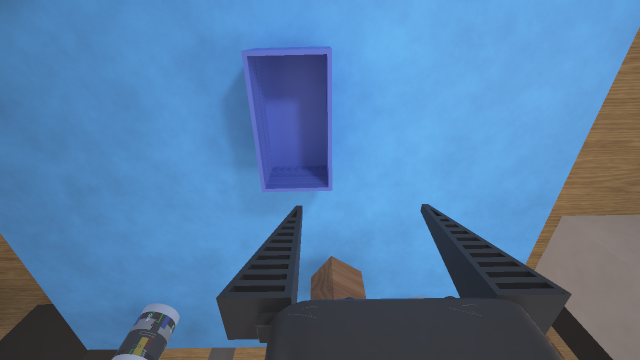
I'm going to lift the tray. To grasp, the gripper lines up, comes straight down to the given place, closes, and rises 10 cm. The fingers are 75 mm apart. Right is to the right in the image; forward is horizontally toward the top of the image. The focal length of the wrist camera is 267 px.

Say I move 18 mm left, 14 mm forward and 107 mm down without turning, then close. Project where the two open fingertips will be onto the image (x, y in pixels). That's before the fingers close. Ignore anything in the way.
[288, 133] and [366, 132]

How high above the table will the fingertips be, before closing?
50 mm

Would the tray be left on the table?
No.
